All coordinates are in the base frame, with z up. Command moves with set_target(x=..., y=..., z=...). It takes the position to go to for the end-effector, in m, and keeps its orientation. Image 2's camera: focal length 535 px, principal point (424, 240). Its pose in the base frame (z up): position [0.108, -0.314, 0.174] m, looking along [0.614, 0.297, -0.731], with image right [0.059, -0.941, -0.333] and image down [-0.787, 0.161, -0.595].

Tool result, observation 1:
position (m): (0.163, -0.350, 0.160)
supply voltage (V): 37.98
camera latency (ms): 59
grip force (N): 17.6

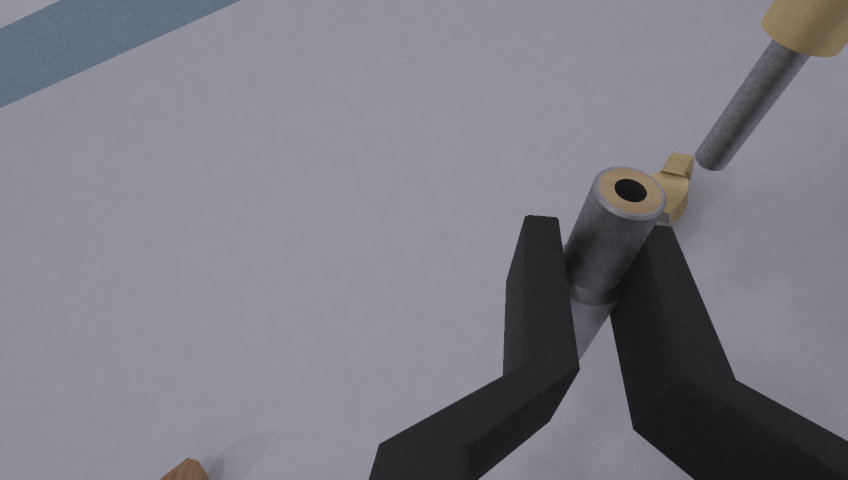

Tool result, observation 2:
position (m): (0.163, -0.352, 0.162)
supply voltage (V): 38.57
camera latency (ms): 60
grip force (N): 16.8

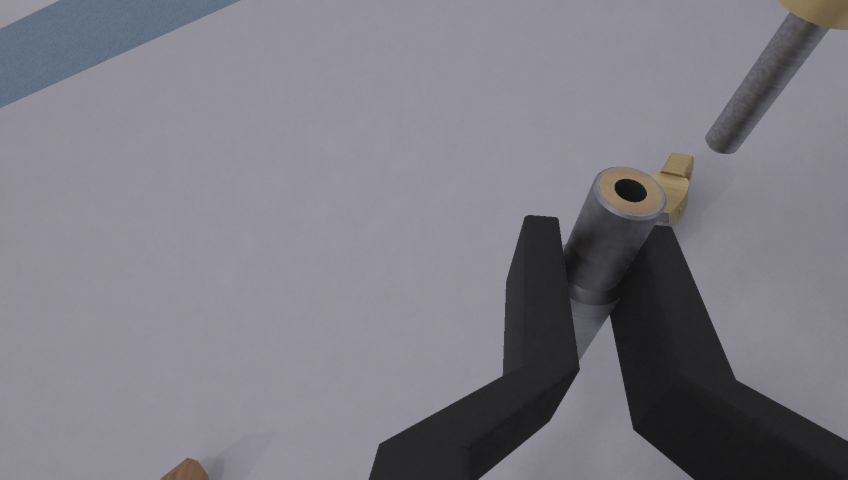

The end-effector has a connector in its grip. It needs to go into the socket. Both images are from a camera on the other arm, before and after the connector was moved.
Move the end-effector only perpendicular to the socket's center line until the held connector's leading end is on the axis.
set_target(x=0.166, y=-0.346, z=0.164)
